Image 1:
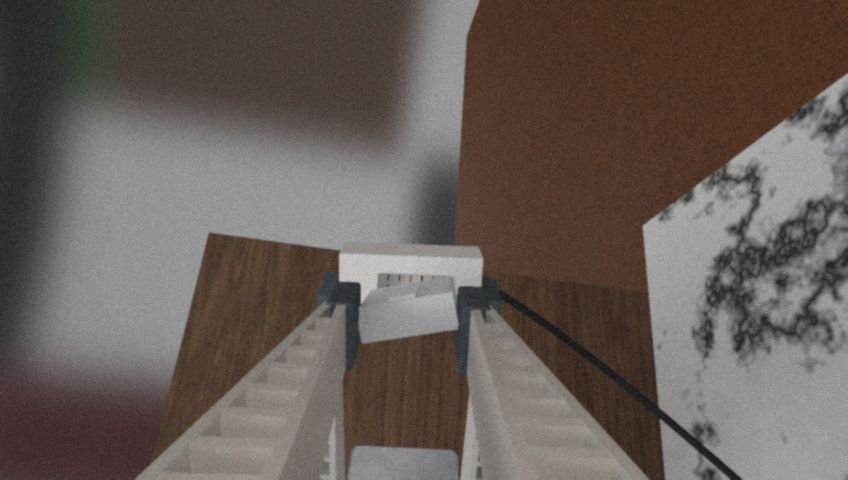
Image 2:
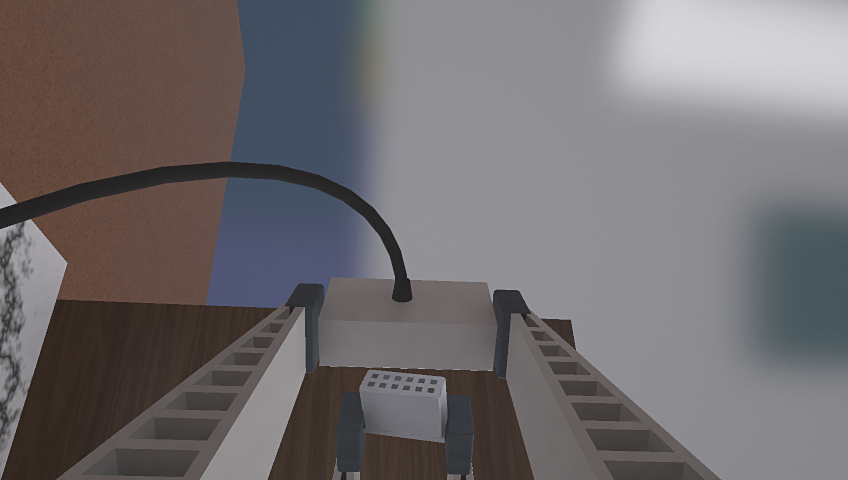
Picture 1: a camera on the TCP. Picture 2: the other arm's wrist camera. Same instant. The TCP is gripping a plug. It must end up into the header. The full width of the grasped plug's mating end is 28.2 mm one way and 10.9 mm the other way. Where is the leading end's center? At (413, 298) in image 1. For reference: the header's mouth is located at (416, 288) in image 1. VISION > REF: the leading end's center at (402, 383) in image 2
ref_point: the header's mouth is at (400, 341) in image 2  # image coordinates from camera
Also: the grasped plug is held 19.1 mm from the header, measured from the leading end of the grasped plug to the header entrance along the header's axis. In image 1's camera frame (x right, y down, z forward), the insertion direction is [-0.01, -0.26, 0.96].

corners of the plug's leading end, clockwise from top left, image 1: (369, 289), (452, 275), (459, 307), (376, 320)
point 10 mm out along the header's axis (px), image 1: (416, 298)
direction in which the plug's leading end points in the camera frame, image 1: [0.10, -0.20, 0.98]
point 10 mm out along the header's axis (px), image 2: (400, 366)
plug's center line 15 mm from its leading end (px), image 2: (406, 416)
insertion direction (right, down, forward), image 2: [0.04, -0.92, -0.39]
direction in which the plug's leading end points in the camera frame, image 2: [-0.07, -0.89, -0.44]
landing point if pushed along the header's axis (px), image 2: (403, 335)
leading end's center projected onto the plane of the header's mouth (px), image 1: (414, 279)
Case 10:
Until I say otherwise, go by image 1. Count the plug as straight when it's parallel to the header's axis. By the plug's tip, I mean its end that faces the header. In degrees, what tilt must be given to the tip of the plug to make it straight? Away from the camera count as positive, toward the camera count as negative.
-4°
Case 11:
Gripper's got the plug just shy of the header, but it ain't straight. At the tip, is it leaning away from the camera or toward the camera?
Away
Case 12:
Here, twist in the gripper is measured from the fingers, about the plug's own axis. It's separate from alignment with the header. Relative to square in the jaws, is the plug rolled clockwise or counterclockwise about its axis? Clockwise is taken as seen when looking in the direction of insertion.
counterclockwise
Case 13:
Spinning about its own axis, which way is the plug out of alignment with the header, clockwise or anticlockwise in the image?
It's out anticlockwise.
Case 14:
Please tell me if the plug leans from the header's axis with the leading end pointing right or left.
right
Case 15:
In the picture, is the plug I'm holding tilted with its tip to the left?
No
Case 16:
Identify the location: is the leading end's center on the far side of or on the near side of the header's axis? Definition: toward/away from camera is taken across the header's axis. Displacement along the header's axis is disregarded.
near side
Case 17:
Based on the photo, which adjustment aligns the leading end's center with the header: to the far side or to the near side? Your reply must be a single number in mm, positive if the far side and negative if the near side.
3.5
